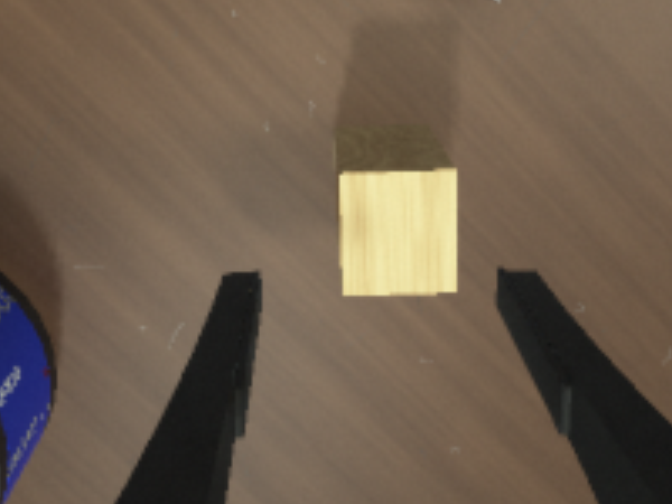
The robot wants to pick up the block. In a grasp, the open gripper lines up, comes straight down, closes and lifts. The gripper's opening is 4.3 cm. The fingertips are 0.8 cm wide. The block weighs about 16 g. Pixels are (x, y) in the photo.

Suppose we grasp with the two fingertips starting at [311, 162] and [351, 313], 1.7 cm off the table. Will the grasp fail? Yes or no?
Yes
